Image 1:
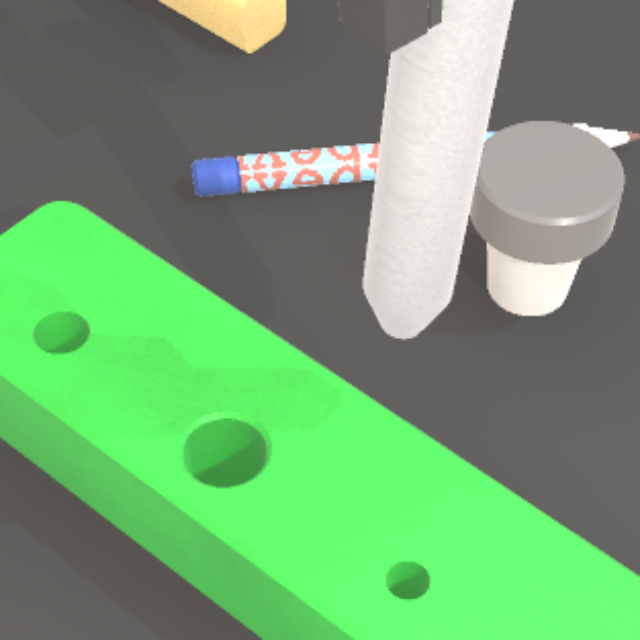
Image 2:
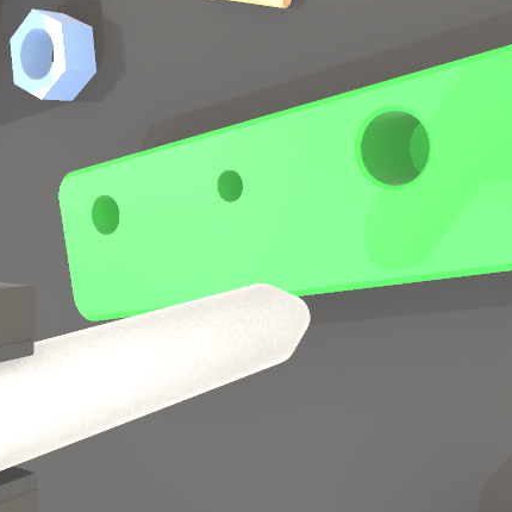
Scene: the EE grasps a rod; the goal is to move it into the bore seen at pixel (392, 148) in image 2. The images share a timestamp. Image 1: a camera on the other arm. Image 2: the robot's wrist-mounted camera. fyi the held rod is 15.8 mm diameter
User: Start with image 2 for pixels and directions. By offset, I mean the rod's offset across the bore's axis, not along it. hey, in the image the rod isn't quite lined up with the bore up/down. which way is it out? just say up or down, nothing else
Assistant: down

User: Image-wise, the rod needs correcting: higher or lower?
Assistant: Higher

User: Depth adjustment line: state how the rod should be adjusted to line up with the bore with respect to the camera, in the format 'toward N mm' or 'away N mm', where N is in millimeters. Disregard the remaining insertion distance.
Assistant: toward 16.4 mm

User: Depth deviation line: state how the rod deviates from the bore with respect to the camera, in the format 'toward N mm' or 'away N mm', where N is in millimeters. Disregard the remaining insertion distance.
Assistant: away 16.4 mm

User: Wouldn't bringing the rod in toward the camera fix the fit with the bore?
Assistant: Yes

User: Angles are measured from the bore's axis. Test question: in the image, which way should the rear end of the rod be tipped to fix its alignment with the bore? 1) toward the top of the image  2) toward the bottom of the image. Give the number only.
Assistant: 1

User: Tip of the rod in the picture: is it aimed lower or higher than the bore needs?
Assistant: higher

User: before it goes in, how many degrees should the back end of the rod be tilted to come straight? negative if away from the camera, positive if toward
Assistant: +3°
